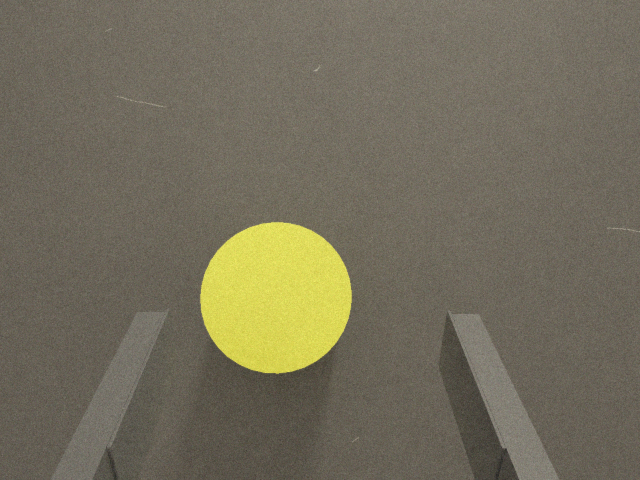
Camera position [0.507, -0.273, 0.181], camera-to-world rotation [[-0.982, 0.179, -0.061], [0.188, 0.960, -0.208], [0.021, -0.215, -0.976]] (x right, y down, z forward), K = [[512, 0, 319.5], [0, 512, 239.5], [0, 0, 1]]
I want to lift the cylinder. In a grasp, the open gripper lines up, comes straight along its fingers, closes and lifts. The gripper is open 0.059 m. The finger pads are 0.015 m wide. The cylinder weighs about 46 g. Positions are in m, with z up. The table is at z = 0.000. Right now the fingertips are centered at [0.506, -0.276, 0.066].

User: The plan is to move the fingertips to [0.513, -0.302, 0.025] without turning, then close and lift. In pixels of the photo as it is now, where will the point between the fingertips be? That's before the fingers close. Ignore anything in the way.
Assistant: [273, 263]

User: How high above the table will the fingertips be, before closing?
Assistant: 0.025 m

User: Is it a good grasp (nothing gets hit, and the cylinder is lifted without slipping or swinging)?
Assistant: Yes.
